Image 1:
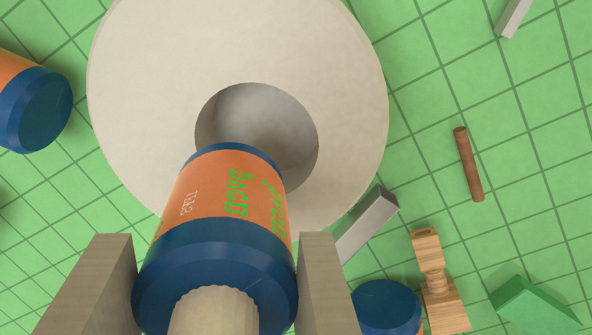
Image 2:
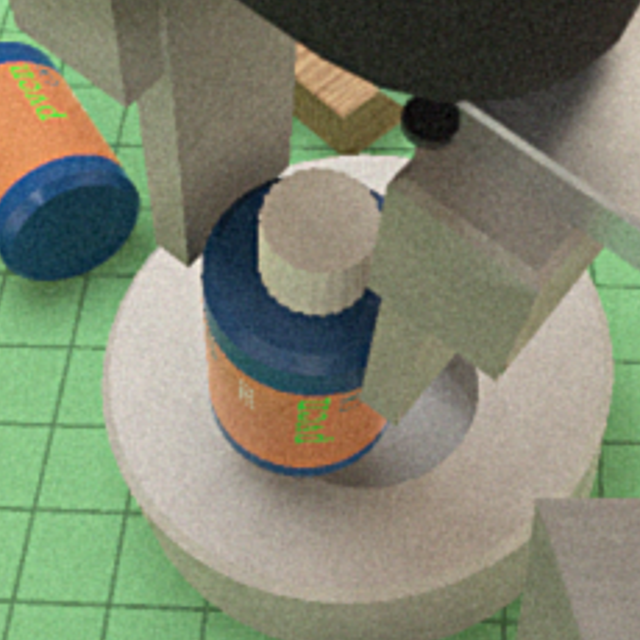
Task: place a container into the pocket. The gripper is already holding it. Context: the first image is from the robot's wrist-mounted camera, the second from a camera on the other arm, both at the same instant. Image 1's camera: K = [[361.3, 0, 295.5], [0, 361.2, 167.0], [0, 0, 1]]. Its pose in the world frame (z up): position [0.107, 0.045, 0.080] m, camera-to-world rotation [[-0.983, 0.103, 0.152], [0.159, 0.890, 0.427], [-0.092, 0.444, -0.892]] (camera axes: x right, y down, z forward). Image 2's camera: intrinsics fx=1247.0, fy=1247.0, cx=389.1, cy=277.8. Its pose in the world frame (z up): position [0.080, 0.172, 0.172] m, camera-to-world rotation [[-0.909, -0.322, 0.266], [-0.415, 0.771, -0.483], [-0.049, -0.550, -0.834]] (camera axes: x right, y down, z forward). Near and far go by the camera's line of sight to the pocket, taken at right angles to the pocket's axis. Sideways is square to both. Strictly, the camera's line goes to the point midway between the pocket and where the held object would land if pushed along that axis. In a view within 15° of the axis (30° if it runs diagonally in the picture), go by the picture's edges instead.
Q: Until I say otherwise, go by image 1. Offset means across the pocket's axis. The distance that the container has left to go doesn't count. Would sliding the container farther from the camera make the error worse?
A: Yes
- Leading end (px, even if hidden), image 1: (231, 187)
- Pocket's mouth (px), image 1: (255, 145)
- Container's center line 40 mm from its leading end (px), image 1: (219, 288)
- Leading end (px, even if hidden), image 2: (302, 392)
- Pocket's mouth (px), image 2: (370, 387)
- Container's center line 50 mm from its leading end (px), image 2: (317, 251)
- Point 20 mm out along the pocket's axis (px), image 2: (362, 328)
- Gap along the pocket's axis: 8.3 mm
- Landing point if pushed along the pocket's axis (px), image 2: (307, 415)
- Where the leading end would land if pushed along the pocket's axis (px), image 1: (238, 174)
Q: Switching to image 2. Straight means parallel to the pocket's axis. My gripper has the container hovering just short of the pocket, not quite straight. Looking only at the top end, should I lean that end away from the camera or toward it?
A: Away from the camera.
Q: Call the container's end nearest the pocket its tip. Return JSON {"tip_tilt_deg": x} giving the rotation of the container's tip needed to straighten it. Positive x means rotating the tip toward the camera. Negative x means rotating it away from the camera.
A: {"tip_tilt_deg": 8}
